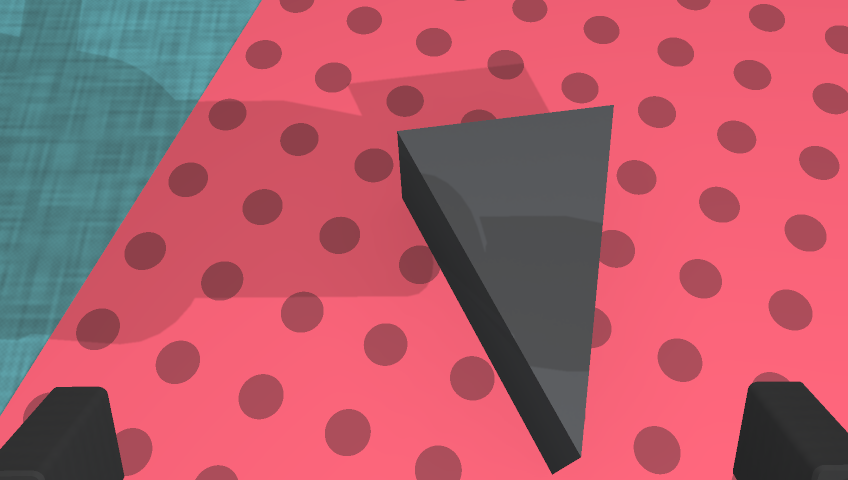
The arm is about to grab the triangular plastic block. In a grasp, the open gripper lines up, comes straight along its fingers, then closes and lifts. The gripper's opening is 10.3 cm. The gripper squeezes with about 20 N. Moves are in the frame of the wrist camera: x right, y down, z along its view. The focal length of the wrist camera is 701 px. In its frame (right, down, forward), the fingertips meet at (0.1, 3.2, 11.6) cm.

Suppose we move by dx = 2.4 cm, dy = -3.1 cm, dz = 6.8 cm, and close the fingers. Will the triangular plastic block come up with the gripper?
Yes.
